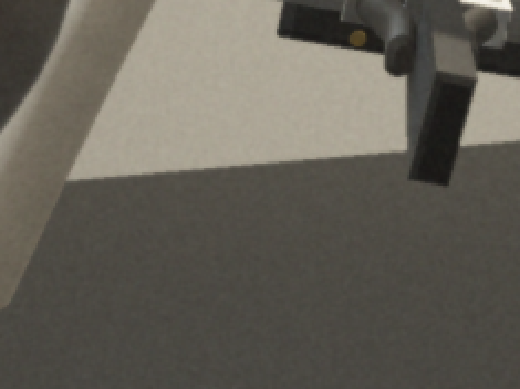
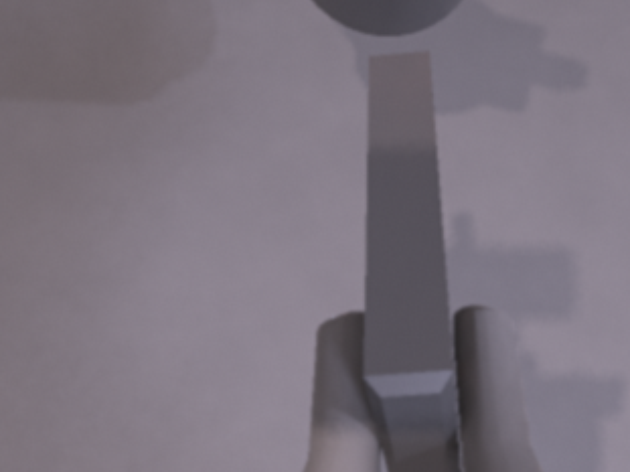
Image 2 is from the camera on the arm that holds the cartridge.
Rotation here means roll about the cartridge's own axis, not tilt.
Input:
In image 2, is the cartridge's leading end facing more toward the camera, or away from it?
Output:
Away
